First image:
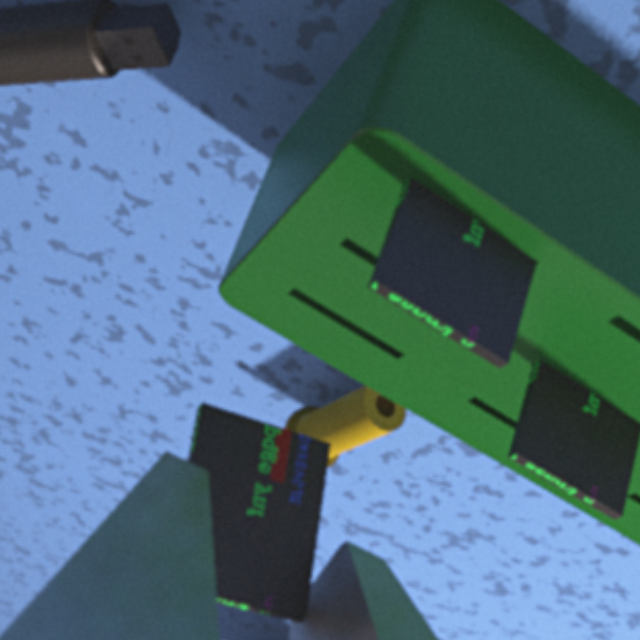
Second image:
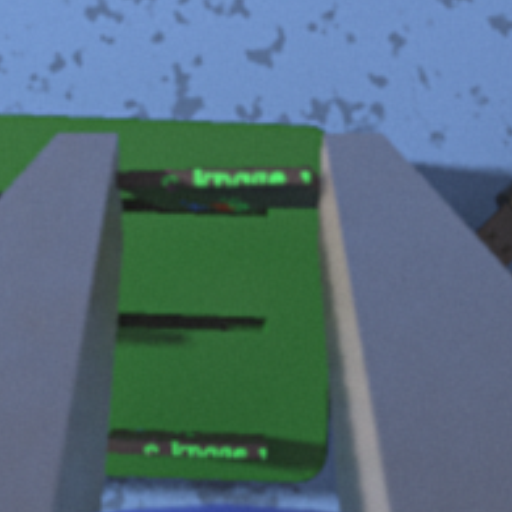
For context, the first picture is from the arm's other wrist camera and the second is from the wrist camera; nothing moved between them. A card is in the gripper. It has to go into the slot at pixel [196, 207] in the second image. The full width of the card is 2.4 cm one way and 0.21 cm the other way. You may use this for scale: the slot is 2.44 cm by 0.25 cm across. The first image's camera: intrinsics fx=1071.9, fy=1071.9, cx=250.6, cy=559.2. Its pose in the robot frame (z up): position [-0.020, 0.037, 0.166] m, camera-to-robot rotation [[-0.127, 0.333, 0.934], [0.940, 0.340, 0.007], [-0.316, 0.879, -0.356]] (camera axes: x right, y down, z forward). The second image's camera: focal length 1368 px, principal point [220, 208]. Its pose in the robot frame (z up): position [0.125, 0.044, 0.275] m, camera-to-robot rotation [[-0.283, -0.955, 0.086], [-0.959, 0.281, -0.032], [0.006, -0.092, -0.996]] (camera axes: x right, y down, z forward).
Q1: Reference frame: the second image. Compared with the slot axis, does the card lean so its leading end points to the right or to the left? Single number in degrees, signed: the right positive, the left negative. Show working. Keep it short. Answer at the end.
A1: Leading end at [252, 202]
30 mm back along its center line: [213, 178]
If it were straight, that would be at [259, 178]
The difference has a component of 45.9 px to the left
At about 8.25 px/mm, that's 45.9 / 8.25 = 5.6 mm
Its tail end leans asin(5.6 / 30) = 11° that way, so its leading end points to the right
Final answer: 11
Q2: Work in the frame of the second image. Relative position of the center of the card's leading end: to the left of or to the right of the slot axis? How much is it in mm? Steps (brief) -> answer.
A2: Leading end at [252, 202], slot at [196, 207]
Gap along the axis ≈ 27.0 mm
Pushed straight in, it lands at [247, 218]
Its miss has a component of 51.1 px to the right
Scale that way ≈ 6.15 px/mm
Offset = 51.1 / 6.15 = 8.3 mm
Final answer: right, 8.3 mm
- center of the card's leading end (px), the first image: [265, 424]
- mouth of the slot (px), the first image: [347, 324]
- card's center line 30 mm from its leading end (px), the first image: [238, 593]
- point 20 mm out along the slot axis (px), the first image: [314, 416]
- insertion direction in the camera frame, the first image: [0.32, -0.88, 0.36]
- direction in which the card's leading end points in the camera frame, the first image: [0.15, -0.94, 0.30]
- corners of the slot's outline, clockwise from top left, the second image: [121, 196], [271, 202], [270, 217], [120, 212]
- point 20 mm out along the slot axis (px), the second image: [194, 194]
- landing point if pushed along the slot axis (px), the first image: [312, 297]
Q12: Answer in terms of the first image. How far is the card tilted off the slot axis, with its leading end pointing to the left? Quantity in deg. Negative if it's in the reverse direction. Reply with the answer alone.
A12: 10
